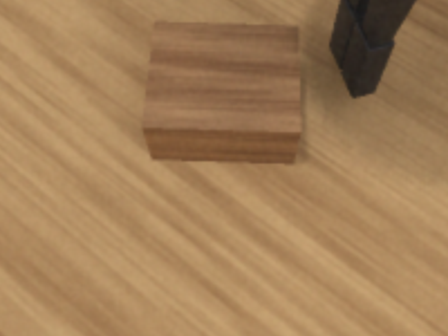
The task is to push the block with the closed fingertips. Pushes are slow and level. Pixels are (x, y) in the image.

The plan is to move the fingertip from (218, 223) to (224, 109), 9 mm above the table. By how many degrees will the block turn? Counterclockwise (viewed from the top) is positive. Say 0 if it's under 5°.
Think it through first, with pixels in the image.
In the image, it goes mostly up.
The center of mass is at (224, 93).
The push's line passes through the center of mass.
Pushing up, through the center of mass, slides it with almost no turn.
Answer: 0
